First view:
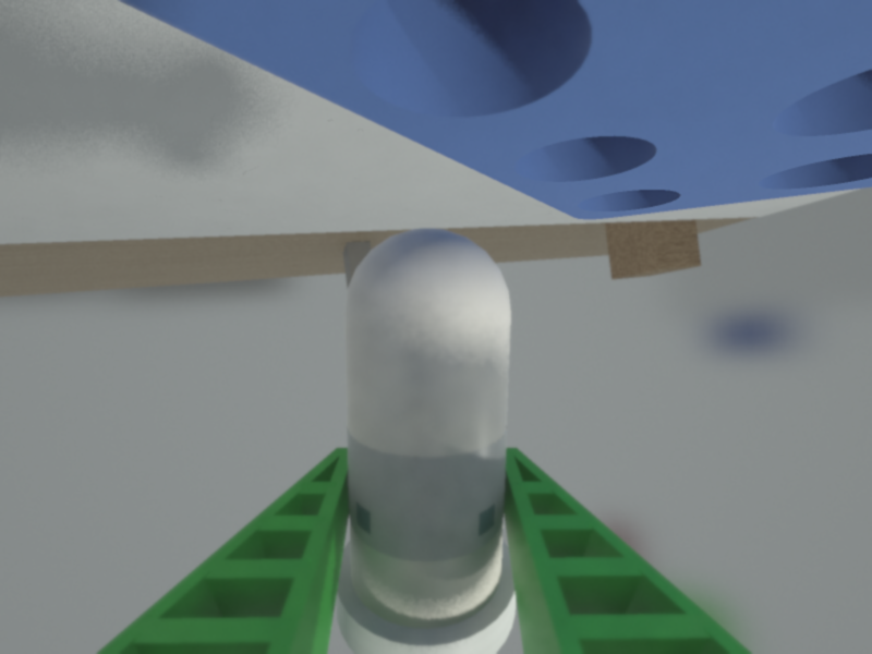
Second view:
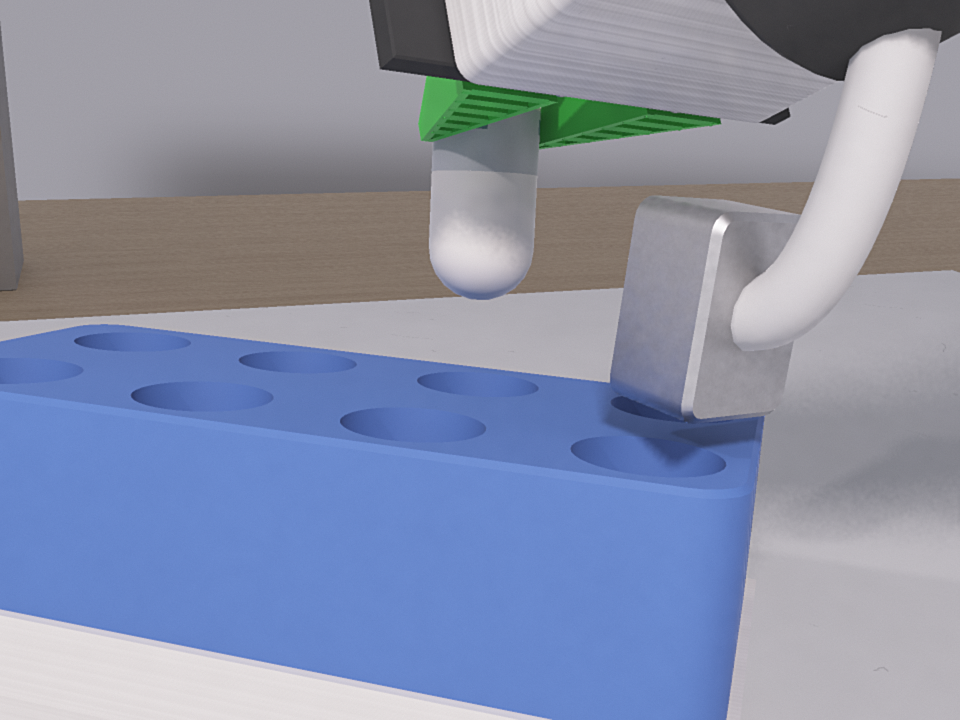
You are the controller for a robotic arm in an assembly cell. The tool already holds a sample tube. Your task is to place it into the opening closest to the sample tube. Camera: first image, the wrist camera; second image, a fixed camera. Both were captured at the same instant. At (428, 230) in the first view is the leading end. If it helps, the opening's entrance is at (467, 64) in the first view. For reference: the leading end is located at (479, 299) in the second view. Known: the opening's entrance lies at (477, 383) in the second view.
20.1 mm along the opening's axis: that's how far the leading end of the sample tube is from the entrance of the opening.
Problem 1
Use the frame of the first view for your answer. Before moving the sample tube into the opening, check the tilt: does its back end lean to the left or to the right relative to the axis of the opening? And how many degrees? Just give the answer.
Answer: 1° left
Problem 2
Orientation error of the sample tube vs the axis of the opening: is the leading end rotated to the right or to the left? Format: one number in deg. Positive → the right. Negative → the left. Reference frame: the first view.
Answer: 1
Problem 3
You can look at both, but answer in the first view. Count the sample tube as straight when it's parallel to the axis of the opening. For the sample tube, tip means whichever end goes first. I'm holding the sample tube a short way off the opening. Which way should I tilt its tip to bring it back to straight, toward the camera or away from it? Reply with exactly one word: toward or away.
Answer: away
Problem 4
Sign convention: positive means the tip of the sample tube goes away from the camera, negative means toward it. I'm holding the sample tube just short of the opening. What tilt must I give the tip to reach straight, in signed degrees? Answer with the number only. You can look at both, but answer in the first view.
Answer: 4
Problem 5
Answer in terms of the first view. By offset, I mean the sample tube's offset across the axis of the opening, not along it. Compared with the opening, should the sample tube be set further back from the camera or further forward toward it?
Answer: Further forward
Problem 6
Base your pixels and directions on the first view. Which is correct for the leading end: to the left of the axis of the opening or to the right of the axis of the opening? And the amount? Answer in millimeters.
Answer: 6 mm left
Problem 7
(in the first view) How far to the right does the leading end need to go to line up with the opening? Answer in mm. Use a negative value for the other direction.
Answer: 6
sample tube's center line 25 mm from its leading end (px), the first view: (427, 381)
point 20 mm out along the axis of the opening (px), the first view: (467, 218)
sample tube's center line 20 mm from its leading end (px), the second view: (482, 221)
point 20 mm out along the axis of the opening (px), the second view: (483, 305)
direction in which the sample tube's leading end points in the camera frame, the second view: [-0.04, 0.99, 0.12]
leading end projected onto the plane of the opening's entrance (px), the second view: (473, 375)
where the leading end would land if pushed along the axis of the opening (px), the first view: (427, 99)
